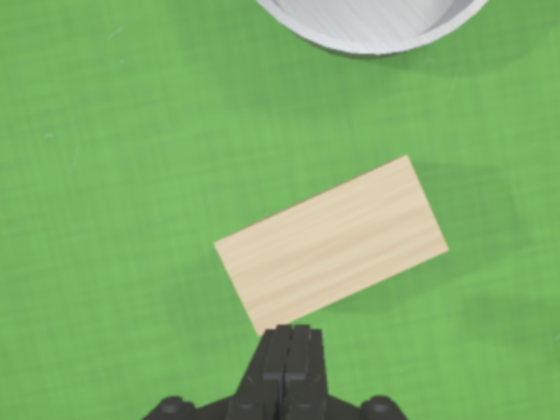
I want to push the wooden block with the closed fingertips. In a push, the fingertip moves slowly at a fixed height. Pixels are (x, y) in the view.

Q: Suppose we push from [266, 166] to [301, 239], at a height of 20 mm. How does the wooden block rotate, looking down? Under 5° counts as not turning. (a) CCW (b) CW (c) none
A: a
